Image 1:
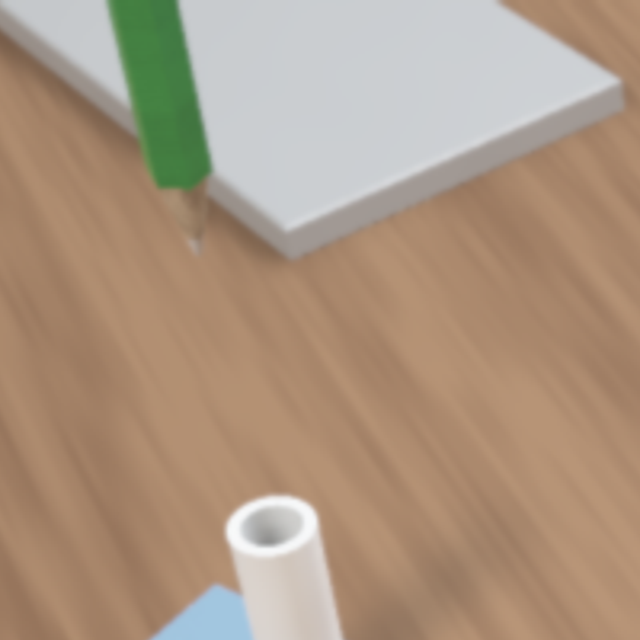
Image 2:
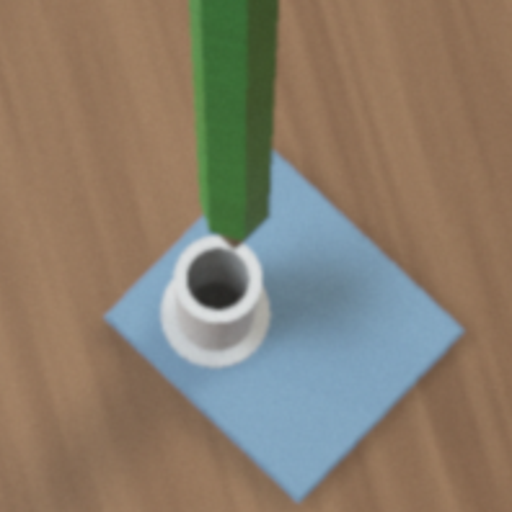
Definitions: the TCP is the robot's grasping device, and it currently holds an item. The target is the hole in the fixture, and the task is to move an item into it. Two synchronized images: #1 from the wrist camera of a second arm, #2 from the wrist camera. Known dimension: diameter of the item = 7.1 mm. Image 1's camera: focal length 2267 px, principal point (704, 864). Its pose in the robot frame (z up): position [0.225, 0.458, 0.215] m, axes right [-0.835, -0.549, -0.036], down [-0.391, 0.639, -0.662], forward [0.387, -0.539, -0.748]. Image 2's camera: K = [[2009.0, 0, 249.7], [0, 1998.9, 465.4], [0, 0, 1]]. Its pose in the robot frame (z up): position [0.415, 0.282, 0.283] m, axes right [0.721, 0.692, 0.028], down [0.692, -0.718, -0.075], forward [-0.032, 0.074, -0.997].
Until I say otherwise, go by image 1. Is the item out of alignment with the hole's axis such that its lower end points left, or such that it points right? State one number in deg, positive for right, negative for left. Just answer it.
0
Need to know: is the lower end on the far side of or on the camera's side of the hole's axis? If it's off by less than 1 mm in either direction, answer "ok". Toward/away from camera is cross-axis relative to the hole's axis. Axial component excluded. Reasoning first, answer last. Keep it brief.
Lower end at (198, 253), hole at (271, 525)
Gap along the axis ≈ 36.1 mm
Pushed straight in, it lands at (259, 512)
Its miss has a component of 15.1 px away from the camera
Scale that way ≈ 5.28 px/mm
Offset = 15.1 / 5.28 = 2.9 mm
Answer: far side
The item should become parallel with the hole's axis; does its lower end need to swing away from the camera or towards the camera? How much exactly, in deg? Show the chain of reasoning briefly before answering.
If it were straight, the item would be seen about 58° from end-on
It's seen about 49° from end-on
Its top leans 58 - 49 = 9° towards the camera, so its lower end points away from the camera
Answer: towards, 9°
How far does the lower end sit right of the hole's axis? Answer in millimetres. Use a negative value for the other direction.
-1.0
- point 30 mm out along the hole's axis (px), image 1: (222, 314)
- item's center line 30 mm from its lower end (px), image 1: (145, 16)
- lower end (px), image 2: (234, 247)
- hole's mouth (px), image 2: (218, 279)
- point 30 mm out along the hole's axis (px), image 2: (221, 232)
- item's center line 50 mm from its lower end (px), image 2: (233, 38)
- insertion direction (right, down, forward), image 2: [-0.03, 0.08, 1.00]
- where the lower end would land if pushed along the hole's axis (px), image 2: (228, 301)
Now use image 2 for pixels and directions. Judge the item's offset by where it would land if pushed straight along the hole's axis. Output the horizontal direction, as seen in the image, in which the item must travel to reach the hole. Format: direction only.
left
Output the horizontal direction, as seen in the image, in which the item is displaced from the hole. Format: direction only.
right
